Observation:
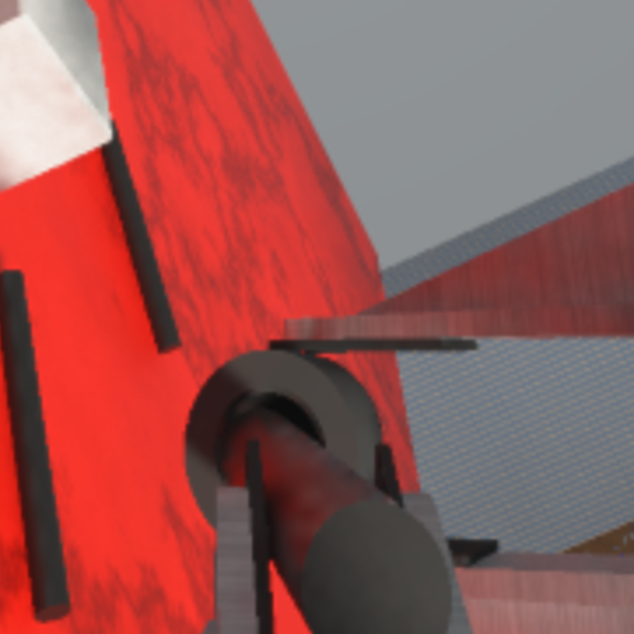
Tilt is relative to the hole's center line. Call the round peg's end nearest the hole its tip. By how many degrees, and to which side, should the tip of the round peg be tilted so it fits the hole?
14° to the right
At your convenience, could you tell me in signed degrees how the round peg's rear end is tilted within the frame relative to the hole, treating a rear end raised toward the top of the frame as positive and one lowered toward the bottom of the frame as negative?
-2°
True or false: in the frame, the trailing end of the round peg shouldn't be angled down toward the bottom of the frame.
True
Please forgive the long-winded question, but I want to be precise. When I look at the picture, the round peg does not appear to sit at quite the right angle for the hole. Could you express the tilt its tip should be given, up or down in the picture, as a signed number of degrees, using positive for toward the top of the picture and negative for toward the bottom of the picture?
-2°
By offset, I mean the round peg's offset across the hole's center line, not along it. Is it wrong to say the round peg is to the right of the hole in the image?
Yes
